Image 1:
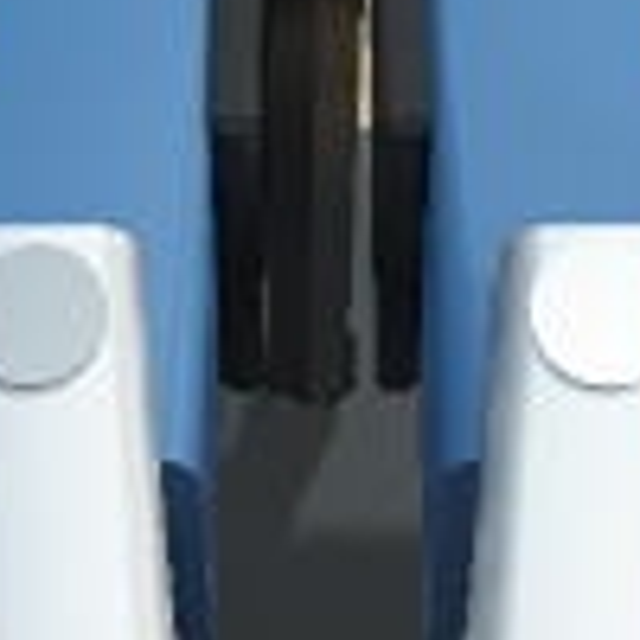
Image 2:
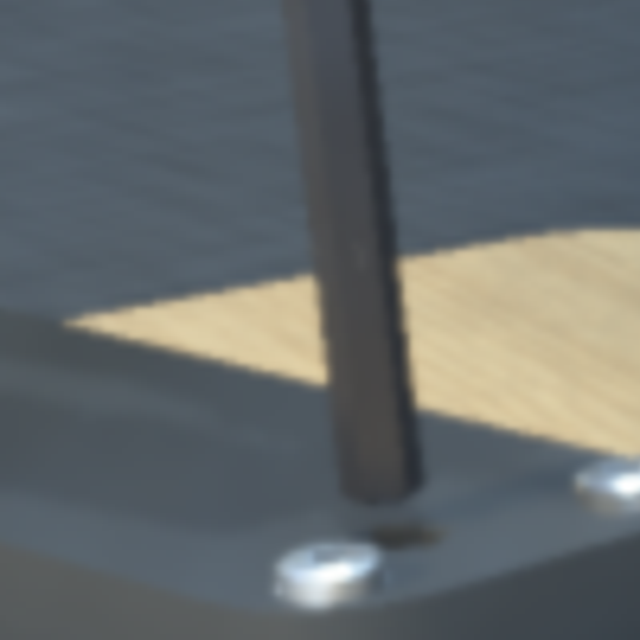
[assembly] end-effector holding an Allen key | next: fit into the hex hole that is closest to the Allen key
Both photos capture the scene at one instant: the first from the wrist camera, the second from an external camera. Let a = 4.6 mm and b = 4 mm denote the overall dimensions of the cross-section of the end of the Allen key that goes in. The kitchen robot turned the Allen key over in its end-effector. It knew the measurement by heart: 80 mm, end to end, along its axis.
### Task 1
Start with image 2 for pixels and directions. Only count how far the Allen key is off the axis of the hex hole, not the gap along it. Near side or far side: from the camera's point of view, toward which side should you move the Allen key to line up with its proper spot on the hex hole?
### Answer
Near side
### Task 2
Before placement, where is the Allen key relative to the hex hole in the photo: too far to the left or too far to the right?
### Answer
It's too far to the left.
